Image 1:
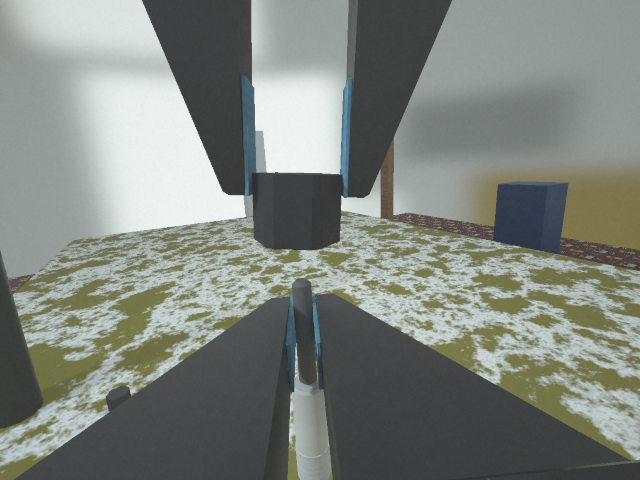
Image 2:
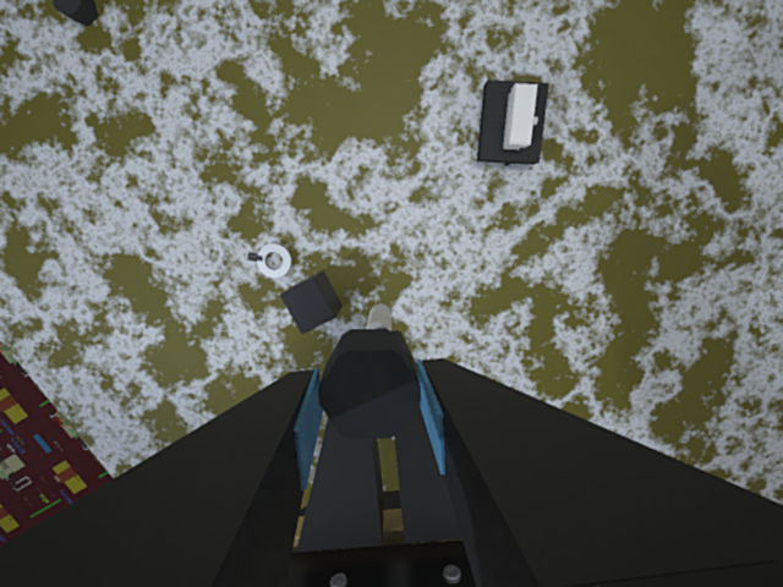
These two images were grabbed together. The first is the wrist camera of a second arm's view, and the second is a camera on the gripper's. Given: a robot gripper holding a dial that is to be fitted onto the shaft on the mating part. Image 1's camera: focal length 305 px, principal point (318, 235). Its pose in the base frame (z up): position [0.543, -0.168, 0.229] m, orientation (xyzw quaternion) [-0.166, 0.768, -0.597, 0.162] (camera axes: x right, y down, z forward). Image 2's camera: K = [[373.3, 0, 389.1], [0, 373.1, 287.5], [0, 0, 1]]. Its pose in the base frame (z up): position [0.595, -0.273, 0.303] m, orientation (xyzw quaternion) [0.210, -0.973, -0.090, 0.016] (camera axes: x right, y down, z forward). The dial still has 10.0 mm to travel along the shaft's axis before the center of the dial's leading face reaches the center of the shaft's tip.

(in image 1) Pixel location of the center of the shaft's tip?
(301, 280)
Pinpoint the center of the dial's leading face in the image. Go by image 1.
(297, 239)
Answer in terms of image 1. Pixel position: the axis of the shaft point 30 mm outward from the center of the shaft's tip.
(293, 162)
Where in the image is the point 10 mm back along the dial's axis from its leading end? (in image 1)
(297, 202)
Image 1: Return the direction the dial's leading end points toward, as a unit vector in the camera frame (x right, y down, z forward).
[-0.02, 0.97, 0.22]
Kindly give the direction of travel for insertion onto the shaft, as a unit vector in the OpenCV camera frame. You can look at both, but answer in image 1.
[0.05, 0.97, 0.22]
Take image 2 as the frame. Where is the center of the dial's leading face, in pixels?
(369, 366)
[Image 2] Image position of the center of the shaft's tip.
(374, 365)
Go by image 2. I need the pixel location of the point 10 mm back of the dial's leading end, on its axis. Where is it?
(369, 381)
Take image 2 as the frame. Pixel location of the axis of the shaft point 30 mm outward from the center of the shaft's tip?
(367, 417)
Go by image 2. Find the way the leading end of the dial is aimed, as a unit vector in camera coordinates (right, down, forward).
[-0.07, -0.17, 0.98]
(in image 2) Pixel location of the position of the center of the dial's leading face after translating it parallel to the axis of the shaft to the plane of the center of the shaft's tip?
(371, 353)
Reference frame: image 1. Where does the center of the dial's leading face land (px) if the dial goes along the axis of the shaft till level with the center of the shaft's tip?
(299, 275)
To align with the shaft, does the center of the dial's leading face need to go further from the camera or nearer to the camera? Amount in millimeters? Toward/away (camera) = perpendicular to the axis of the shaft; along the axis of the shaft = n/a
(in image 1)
3.7 mm nearer
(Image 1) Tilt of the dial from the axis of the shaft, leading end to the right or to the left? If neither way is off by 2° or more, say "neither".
left
